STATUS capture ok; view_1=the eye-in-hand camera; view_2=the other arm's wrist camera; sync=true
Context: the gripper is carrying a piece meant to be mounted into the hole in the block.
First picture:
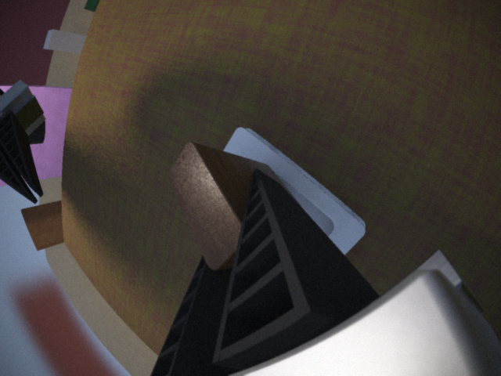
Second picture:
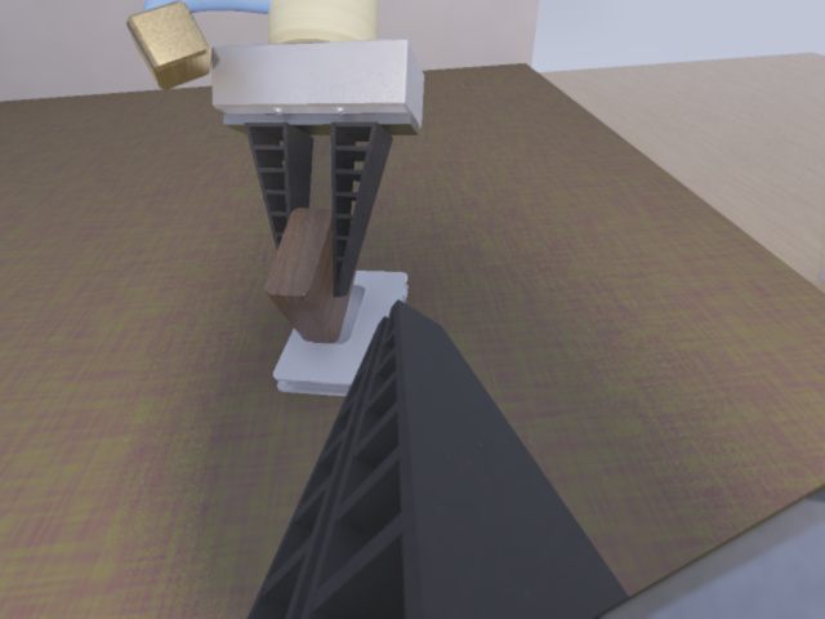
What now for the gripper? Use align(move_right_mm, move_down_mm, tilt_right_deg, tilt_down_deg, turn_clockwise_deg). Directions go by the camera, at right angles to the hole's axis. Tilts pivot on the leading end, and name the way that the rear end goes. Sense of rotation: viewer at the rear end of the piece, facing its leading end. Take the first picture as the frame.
align(3.2, 4.7, 15, 14, -4)
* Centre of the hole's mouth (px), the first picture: (288, 210)
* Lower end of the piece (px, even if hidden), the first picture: (277, 207)
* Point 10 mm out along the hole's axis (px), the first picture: (282, 215)
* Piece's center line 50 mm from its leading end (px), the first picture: (209, 201)
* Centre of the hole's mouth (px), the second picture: (337, 310)
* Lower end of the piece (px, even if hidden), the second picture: (330, 302)
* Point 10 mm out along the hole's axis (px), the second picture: (335, 298)
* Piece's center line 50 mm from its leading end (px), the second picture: (303, 255)
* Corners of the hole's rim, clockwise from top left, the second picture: (329, 282), (367, 284), (348, 343), (304, 341)
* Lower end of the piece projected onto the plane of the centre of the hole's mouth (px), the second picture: (332, 316)
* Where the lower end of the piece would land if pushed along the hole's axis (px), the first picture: (283, 203)
